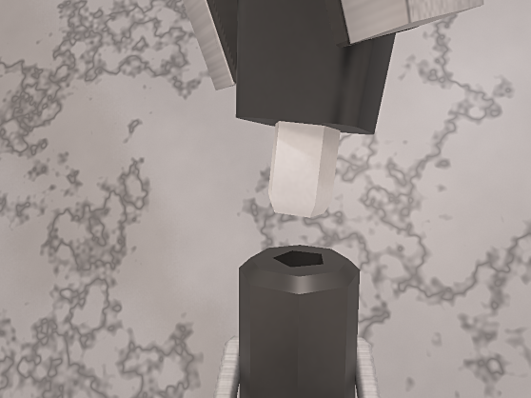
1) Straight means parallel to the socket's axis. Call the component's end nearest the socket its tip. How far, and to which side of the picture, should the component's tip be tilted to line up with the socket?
5.5° to the right

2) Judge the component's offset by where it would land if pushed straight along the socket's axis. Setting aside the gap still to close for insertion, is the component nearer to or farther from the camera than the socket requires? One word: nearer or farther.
nearer

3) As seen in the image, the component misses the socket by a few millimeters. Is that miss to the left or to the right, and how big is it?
To the left, 0.9 mm

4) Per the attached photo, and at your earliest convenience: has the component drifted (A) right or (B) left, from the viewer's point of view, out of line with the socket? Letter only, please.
B

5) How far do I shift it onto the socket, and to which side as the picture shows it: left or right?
0.9 mm to the right
